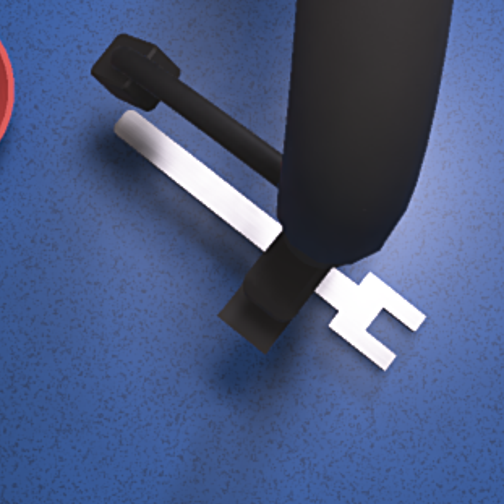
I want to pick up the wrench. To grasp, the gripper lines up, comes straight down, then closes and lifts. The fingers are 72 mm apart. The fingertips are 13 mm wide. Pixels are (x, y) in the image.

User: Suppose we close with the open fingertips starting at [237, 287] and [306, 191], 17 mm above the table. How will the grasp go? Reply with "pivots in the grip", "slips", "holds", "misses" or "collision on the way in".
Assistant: misses
